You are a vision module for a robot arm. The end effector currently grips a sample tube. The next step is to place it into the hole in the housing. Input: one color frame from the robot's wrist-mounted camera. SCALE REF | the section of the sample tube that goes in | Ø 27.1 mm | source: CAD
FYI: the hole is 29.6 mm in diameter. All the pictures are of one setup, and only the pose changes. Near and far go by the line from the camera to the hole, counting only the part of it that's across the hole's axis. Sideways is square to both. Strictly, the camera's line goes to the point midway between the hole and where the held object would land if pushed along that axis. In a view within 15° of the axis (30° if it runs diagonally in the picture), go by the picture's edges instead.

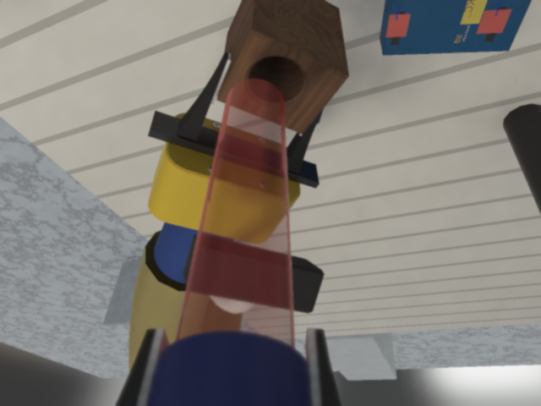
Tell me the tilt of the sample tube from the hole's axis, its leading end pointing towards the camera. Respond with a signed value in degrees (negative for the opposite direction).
-14

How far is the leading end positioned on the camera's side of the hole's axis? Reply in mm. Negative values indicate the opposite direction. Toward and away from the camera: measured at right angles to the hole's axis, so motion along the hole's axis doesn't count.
+10
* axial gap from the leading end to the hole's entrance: 30 mm

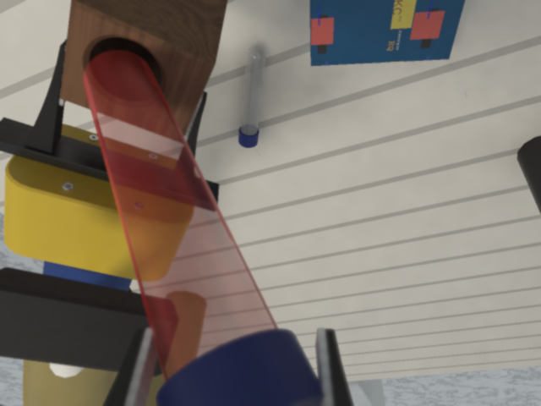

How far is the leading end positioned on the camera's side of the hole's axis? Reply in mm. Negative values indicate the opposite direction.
-1
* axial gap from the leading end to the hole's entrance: 5 mm

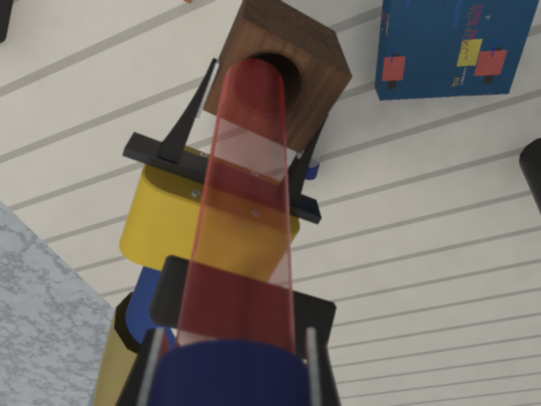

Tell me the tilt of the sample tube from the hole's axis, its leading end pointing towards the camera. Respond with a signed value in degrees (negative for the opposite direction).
+5

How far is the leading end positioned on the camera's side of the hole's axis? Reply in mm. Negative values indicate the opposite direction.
+3
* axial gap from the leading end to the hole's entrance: 8 mm

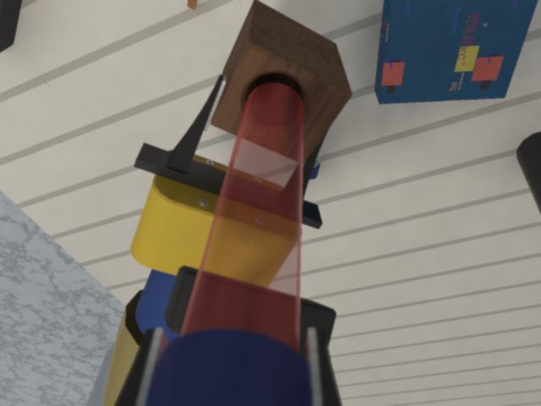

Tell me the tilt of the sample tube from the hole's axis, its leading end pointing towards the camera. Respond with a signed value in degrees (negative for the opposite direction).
-3

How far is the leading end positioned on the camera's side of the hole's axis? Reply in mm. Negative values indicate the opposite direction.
+3
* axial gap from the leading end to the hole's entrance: 12 mm

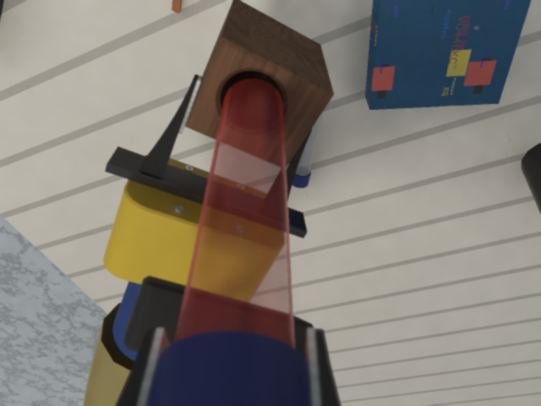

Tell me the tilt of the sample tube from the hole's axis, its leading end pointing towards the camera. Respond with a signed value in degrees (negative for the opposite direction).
0

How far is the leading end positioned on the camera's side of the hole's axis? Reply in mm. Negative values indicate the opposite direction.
0
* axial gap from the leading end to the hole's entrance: 2 mm

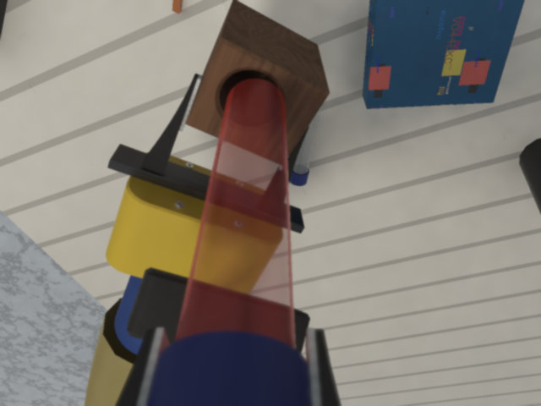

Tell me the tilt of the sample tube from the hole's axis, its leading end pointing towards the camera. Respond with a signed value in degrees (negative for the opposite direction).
0

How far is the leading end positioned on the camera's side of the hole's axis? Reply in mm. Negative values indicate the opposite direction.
+2
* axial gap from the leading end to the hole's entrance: 7 mm

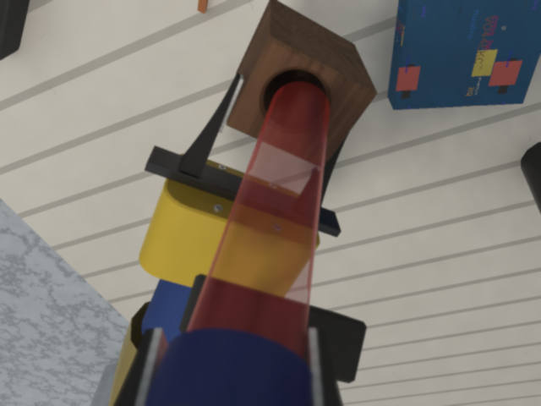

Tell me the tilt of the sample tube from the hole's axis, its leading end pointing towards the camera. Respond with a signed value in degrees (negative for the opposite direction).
-1

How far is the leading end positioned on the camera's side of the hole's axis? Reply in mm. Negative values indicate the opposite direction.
-2
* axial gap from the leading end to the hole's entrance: 4 mm

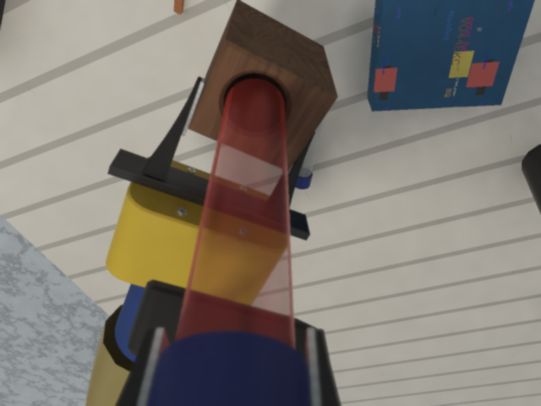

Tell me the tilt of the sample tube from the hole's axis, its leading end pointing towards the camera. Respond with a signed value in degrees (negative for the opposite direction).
0

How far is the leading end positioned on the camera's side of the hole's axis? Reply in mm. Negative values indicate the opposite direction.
0
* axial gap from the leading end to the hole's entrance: 0 mm
